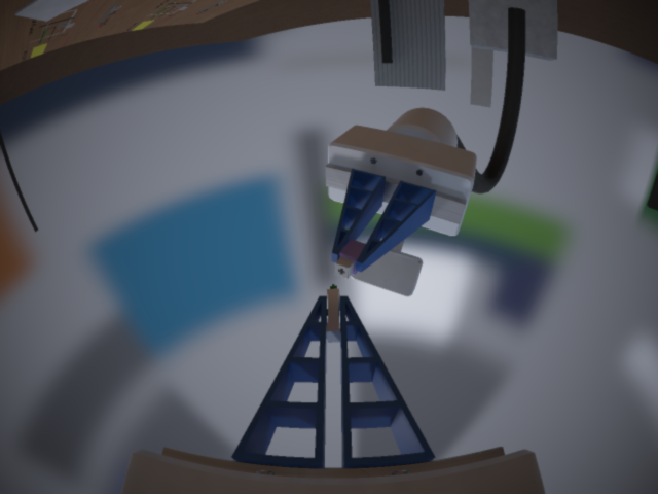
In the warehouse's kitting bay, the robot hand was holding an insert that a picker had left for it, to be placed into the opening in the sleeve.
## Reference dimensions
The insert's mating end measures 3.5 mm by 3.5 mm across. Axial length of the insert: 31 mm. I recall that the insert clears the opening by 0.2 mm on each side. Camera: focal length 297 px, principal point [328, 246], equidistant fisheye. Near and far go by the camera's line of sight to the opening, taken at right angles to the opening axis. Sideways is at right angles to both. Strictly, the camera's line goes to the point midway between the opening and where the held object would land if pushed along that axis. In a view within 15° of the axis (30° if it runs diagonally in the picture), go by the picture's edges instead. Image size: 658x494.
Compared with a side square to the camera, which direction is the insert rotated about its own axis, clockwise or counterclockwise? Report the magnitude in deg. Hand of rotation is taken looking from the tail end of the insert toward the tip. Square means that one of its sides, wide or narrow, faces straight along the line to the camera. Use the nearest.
Can't tell exactly from this view: probably between 2.0° clockwise and 48.0° counterclockwise. I'd look again from closer, or from another side.
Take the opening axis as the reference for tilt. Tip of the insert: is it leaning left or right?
Left.
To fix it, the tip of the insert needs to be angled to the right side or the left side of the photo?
It needs to be angled to the right side.
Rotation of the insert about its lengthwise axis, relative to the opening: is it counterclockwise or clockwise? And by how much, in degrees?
Can't tell exactly from this view: somewhere between 16.0° clockwise and 34.0° counterclockwise. I'd look again from closer, or from another side.
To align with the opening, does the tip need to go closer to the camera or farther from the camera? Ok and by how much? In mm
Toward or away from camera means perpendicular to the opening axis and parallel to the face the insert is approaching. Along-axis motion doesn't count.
closer, 0.6 mm
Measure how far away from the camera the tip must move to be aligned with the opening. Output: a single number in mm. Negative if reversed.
-0.6
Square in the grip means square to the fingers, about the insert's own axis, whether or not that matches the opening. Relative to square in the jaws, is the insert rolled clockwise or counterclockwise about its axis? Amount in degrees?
Hard to tell from this view: somewhere between 1.0° clockwise and 49.0° counterclockwise. A closer look or another angle would help.
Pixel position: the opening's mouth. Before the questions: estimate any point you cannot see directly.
[341, 271]
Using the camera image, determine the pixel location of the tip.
[333, 286]
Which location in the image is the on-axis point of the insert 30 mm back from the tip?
[333, 334]
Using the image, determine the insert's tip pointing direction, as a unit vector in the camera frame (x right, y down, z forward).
[0.01, -0.59, 0.81]
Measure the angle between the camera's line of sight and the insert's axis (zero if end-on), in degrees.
43.5°
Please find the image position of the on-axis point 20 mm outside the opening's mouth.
[323, 294]
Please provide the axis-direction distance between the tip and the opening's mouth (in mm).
11.6 mm
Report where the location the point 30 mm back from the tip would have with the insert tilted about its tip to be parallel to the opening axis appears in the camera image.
[302, 326]
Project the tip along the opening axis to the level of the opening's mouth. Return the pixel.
[343, 273]
